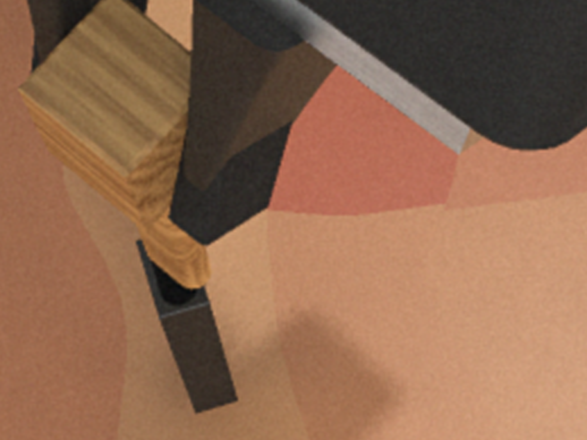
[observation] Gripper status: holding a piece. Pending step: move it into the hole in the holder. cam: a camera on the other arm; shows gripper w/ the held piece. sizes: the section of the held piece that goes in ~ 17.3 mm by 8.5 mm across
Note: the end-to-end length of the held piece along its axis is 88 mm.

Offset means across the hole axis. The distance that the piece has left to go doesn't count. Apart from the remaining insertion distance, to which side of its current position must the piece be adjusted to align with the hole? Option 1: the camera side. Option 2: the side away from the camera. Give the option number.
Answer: 2
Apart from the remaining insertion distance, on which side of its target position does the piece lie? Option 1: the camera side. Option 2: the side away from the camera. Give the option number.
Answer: 1
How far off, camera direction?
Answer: 4 mm too close to the camera.
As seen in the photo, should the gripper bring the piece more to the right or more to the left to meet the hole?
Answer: It should bring it more to the left.
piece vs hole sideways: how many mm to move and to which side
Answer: 2 mm, left
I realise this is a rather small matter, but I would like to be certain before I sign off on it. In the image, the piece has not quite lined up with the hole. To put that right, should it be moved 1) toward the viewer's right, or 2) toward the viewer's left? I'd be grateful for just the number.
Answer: 2
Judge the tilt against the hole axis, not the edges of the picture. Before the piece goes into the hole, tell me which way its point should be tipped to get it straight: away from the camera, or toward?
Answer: Toward
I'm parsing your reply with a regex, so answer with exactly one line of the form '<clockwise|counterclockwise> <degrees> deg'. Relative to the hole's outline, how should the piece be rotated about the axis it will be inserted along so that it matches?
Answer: clockwise 32 deg
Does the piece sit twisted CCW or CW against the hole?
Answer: It sits twisted 32° CCW.
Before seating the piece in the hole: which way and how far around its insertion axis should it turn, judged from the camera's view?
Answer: clockwise 32°
